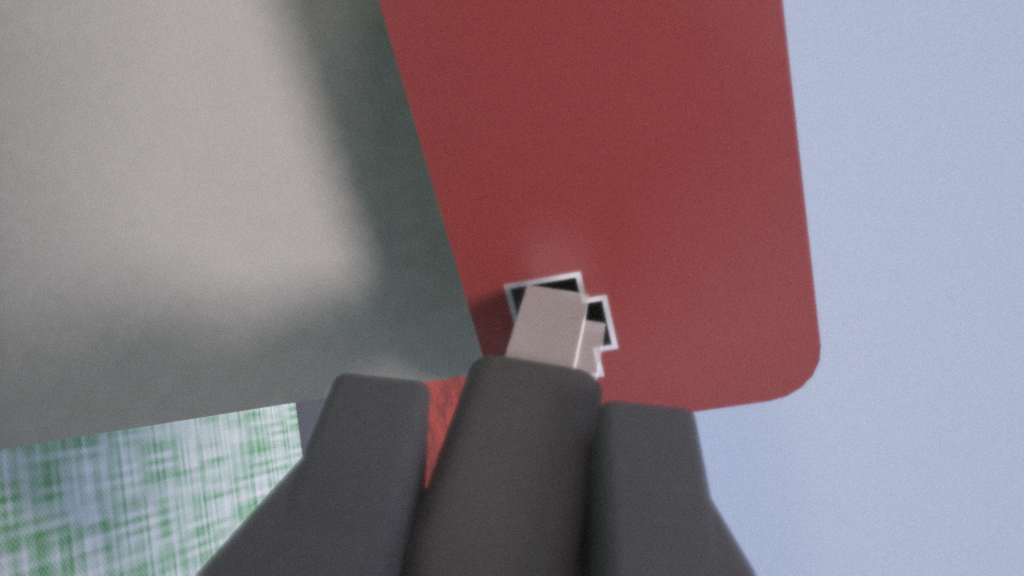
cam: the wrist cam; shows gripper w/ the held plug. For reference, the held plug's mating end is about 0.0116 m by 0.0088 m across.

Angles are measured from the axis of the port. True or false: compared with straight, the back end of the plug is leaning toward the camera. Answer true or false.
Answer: false

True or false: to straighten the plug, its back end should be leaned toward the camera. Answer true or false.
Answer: true

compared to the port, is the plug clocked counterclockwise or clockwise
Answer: clockwise

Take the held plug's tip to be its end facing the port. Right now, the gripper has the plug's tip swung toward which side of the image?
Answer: Right
